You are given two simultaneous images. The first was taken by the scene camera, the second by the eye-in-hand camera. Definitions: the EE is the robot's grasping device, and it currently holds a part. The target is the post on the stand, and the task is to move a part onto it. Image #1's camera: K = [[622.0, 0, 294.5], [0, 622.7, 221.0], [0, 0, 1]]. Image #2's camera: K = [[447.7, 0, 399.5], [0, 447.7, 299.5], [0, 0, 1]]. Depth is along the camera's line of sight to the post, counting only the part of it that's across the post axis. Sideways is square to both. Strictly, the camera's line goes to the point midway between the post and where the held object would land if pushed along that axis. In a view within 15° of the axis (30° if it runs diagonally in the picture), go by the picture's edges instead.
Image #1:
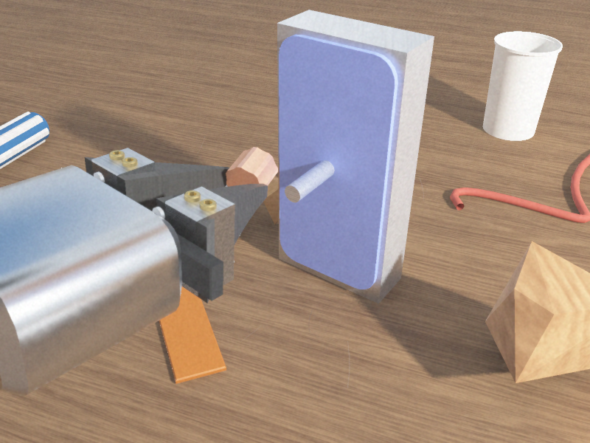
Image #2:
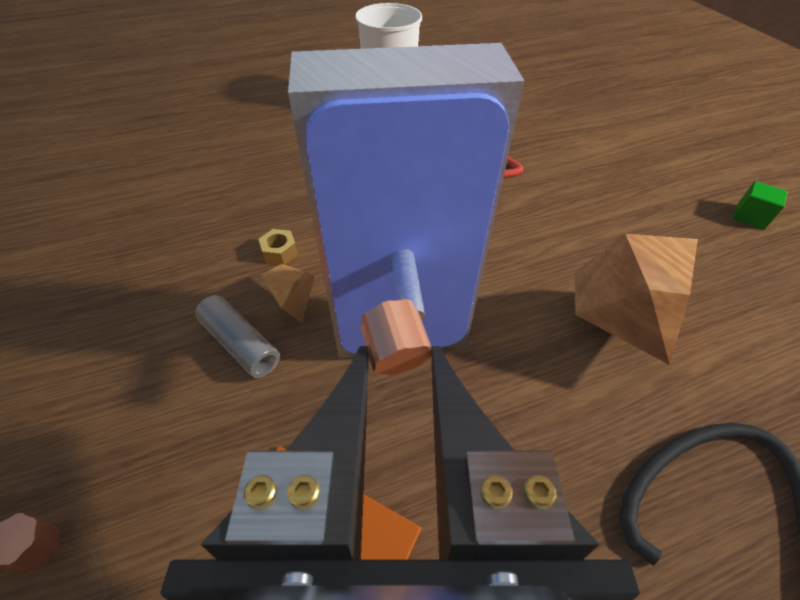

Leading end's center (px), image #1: [259, 163]
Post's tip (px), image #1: [292, 194]
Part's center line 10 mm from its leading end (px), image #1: [249, 177]
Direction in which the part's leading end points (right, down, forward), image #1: [0.41, -0.63, 0.66]
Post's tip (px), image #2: [412, 317]
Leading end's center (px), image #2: [388, 315]
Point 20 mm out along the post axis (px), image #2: [420, 369]
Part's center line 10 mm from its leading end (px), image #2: [398, 345]
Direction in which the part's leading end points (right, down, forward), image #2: [-0.30, -0.83, 0.48]
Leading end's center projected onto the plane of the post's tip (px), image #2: [384, 285]
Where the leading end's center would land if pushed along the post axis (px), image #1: [275, 153]
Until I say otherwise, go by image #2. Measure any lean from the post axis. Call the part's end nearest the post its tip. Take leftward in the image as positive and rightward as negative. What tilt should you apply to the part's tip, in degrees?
-10°
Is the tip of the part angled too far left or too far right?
Too far left
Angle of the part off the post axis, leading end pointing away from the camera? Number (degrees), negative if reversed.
-10
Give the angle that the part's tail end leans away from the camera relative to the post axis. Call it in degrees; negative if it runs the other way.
10
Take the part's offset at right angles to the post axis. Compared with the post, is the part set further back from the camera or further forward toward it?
Further forward
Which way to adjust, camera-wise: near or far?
Far.
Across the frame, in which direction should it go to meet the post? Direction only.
right
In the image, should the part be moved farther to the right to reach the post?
Yes
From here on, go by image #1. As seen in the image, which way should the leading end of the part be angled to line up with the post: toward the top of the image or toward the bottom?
bottom
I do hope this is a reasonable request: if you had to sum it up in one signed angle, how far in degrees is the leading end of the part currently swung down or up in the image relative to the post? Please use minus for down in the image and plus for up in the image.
+14°
